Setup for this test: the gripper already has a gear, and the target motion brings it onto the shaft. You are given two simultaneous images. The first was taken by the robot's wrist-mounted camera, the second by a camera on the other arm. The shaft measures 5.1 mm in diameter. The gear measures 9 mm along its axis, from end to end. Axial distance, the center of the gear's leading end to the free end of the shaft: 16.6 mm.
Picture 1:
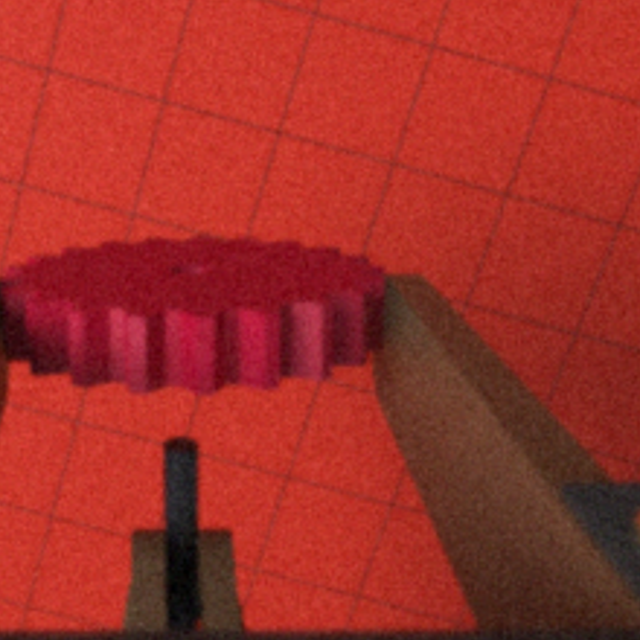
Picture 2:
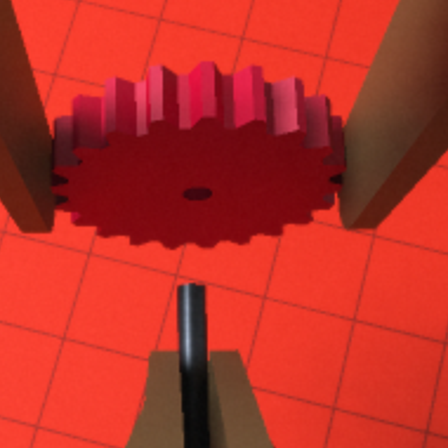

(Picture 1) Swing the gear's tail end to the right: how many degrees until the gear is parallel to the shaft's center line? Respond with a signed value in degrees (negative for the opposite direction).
1

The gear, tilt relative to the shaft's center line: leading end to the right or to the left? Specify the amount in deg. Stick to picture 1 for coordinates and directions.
Right, 1°

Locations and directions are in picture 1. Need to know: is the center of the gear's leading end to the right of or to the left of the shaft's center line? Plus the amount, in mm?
Right, 1.3 mm

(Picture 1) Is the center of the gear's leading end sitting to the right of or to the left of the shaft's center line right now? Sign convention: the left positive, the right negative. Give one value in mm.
-1.3

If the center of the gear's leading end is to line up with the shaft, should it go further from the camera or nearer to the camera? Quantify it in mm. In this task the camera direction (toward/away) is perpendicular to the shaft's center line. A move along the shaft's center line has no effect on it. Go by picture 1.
Further, 0.1 mm

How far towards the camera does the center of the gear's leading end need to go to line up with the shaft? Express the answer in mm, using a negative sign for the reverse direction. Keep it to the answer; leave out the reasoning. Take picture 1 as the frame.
-0.1

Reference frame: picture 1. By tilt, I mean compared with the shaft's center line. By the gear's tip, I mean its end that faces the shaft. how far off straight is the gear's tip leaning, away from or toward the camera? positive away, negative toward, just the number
-6°

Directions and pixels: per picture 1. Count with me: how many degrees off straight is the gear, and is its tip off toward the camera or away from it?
6 degrees, toward the camera.

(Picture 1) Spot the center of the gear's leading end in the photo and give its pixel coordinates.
(190, 335)

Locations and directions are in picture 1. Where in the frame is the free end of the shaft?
(180, 444)

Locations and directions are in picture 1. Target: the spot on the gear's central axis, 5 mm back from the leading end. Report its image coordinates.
(189, 299)

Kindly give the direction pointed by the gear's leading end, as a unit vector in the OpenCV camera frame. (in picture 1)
[0.03, 0.97, 0.23]

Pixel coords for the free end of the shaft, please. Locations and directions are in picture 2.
(191, 287)

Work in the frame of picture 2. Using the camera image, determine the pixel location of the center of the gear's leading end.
(197, 194)

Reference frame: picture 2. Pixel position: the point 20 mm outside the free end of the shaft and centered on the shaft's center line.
(189, 175)

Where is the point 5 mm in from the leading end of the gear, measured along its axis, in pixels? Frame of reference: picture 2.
(196, 167)

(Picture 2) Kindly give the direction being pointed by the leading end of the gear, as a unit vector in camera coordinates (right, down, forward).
[0.03, 0.97, -0.26]

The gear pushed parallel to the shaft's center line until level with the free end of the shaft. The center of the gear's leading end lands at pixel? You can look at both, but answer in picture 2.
(199, 286)

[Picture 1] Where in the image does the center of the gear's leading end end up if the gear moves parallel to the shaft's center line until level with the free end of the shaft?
(190, 444)
